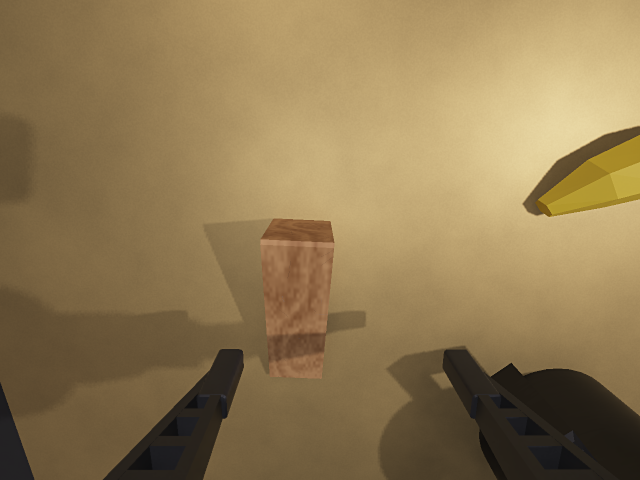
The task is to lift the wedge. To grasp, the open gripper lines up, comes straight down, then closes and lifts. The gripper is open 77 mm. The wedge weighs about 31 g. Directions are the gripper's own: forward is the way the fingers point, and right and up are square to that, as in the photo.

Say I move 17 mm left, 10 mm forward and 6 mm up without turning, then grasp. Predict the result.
The fingers miss it, and close on air.
